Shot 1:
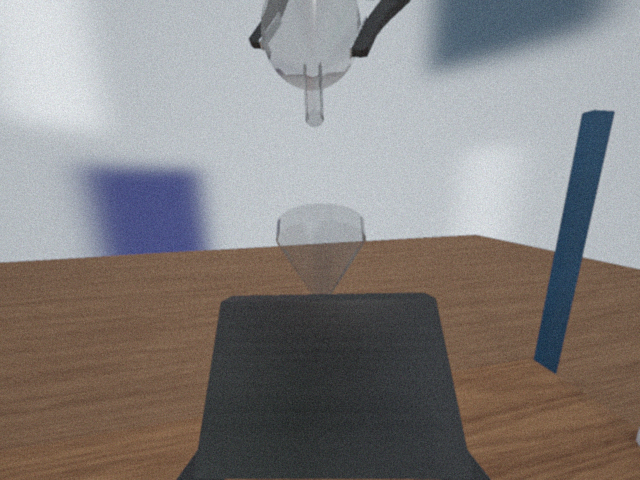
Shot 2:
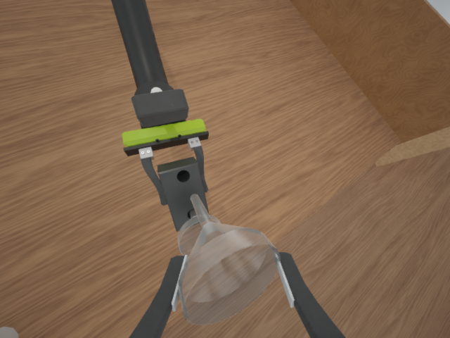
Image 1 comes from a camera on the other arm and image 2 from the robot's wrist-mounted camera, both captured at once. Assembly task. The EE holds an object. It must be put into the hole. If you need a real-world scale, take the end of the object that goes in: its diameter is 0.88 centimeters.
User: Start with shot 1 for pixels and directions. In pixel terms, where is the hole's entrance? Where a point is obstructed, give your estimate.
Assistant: (317, 301)
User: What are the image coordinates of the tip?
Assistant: (314, 118)
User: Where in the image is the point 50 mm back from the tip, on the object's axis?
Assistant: (312, 55)
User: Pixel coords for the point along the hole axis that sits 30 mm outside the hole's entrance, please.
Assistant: (316, 208)
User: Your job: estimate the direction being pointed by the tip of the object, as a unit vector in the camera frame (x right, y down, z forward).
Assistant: [0.04, 0.87, -0.50]
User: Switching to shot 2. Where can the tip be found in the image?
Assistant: (194, 197)
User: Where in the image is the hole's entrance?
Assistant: (183, 176)
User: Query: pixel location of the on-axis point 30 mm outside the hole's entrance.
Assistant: (187, 185)
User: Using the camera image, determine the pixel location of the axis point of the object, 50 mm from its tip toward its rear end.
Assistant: (215, 240)
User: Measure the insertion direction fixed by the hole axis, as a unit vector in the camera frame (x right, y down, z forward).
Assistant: [-0.38, -0.31, 0.87]
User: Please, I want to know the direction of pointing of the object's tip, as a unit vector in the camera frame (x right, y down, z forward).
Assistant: [-0.41, -0.39, 0.82]
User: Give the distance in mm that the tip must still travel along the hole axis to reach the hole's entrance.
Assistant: 66.3 mm
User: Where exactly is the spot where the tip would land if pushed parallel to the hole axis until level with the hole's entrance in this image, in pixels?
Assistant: (182, 172)
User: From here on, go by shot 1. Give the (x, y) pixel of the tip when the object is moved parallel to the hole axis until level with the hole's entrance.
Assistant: (315, 298)
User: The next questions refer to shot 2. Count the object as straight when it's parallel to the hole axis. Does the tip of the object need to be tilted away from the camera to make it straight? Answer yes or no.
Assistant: yes
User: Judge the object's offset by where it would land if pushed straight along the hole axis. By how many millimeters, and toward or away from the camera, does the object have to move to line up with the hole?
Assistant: 4.8 mm away from the camera.
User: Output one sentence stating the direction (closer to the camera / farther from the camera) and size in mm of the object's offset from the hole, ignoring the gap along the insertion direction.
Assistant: The object is 4.8 mm closer to the camera.
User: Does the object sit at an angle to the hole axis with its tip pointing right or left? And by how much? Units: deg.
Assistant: left, 1 degree
